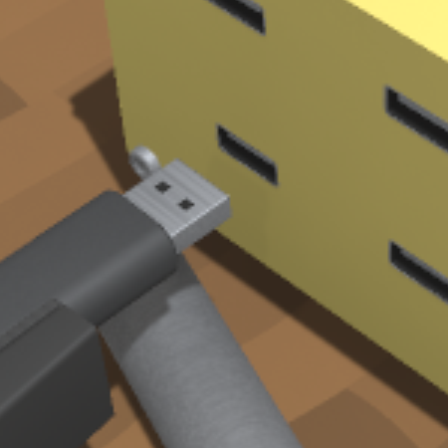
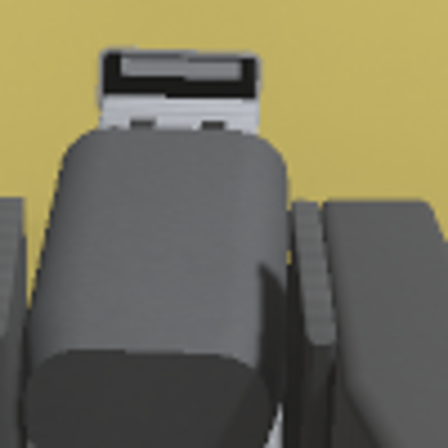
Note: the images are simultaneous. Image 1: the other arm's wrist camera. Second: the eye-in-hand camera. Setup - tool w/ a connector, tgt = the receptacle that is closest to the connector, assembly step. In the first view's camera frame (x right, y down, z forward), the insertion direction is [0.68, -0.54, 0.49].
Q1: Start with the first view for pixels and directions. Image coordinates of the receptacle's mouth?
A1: (247, 155)

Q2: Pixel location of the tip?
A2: (204, 186)

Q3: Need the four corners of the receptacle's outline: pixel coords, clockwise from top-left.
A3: (217, 124), (275, 163), (276, 186), (219, 147)

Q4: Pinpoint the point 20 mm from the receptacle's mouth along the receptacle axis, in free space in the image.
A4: (149, 227)

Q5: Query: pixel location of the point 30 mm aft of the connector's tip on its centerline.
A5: (46, 295)

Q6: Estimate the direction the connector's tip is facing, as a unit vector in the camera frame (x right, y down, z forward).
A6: [0.71, -0.52, 0.46]

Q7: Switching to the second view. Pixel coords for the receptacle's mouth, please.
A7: (179, 83)

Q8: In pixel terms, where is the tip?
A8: (180, 123)

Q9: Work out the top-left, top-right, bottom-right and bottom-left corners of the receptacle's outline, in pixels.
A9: (103, 51), (258, 57), (254, 114), (101, 108)

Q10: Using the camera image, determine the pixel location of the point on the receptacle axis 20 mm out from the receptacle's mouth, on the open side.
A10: (179, 181)

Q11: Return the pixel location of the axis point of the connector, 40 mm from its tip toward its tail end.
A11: (152, 368)

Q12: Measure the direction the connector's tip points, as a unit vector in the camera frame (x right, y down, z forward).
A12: [0.08, -0.45, 0.89]

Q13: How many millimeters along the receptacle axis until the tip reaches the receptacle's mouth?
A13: 8.9 mm

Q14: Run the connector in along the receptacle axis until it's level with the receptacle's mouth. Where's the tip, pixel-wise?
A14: (180, 82)

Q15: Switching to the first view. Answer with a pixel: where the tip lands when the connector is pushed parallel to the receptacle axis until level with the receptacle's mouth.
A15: (247, 155)

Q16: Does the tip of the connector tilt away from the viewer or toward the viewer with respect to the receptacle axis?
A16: Toward

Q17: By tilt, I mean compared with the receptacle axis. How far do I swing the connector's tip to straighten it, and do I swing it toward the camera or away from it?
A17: 2°, away from the camera

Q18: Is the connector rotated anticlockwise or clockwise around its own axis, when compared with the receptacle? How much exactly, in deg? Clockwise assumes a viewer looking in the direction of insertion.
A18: Anticlockwise, 2°

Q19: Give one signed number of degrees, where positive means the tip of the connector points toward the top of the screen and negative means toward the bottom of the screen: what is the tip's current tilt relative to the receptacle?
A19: -2

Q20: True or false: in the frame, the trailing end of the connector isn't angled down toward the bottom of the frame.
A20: True

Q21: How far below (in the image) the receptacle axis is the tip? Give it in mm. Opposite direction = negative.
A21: 0.0

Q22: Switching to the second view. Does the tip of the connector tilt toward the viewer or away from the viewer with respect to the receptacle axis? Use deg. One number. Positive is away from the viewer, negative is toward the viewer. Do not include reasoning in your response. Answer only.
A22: 0
